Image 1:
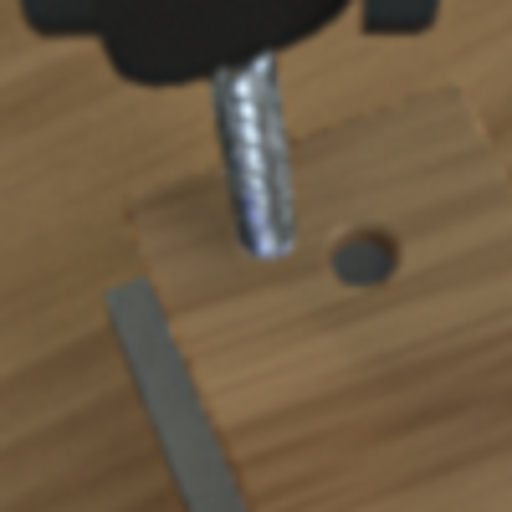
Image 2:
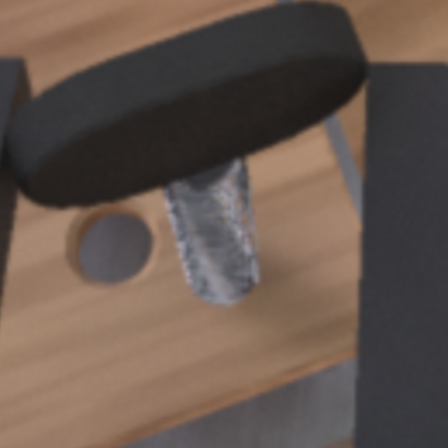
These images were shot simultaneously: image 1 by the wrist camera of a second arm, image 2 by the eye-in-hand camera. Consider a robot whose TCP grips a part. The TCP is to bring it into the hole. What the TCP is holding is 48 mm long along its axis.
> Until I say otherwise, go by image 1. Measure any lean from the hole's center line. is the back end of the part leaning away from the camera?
no
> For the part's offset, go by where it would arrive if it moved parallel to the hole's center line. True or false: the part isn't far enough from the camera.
False
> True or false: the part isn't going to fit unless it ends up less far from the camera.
True
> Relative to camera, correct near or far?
Near
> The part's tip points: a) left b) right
b
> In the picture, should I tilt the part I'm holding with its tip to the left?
Yes
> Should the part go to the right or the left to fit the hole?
It should go to the right.
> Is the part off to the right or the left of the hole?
It's off to the left.
